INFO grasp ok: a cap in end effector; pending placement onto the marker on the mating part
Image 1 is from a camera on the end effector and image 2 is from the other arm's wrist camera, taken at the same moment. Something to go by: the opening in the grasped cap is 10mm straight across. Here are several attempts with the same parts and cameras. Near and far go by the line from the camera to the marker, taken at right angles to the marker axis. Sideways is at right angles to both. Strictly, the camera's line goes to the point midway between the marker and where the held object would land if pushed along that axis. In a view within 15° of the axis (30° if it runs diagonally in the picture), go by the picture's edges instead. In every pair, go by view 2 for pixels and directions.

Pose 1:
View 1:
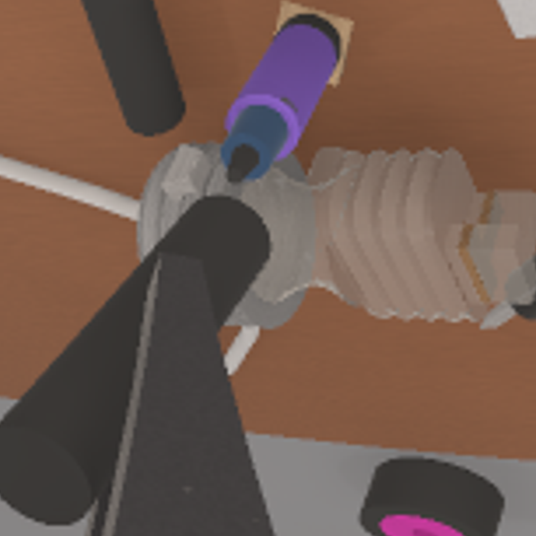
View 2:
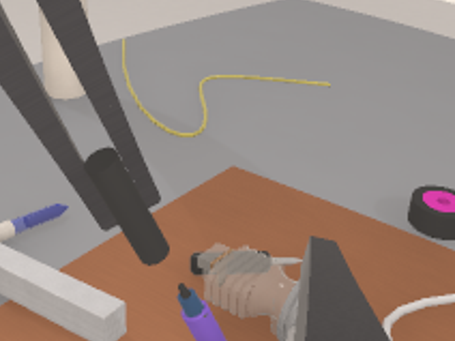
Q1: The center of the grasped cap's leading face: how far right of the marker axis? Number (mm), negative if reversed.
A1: -3
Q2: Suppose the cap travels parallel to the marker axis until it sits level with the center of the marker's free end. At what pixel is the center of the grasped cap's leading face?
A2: x=172, y=283
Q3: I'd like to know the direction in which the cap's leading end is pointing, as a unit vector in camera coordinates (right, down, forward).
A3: [0.30, 0.60, 0.74]

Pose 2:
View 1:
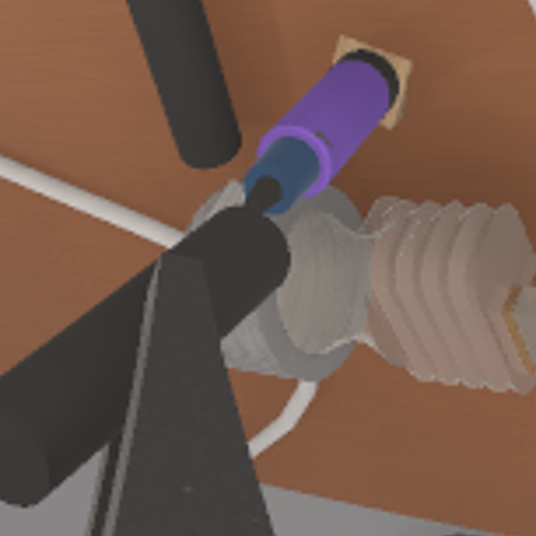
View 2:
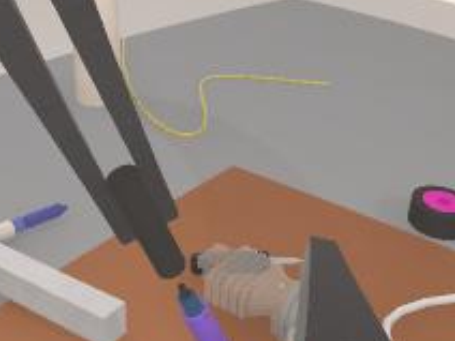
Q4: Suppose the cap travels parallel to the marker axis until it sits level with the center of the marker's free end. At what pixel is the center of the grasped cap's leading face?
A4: x=178, y=280
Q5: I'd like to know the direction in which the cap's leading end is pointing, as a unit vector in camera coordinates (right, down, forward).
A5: [0.29, 0.61, 0.74]

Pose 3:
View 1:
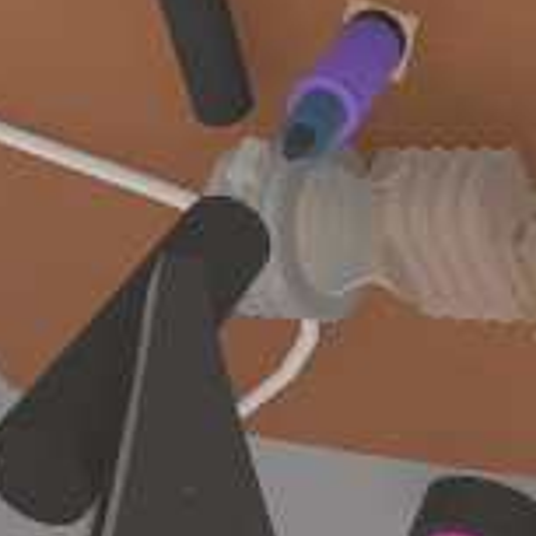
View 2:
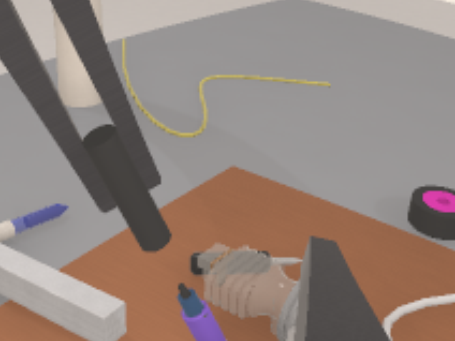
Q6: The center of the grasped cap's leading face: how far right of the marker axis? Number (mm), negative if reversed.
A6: 0
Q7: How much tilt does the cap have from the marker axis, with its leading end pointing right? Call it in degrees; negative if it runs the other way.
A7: 0
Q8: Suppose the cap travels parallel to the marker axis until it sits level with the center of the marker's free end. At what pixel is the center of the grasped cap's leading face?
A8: x=180, y=285
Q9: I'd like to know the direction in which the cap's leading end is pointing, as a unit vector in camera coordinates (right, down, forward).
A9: [0.32, 0.67, 0.67]

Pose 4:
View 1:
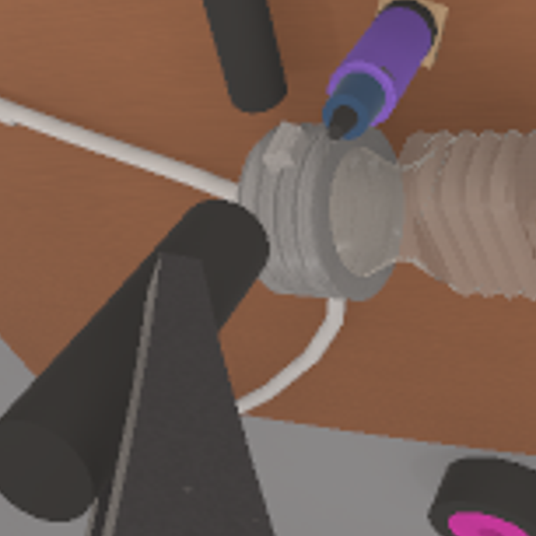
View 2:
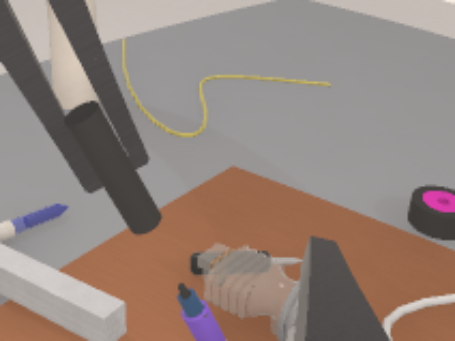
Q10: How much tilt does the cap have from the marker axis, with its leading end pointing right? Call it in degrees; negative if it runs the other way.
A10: 2
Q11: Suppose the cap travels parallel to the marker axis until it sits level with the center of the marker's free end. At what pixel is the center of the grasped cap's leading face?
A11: x=183, y=290
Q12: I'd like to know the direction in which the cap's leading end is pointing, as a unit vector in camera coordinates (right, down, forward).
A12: [0.35, 0.65, 0.67]
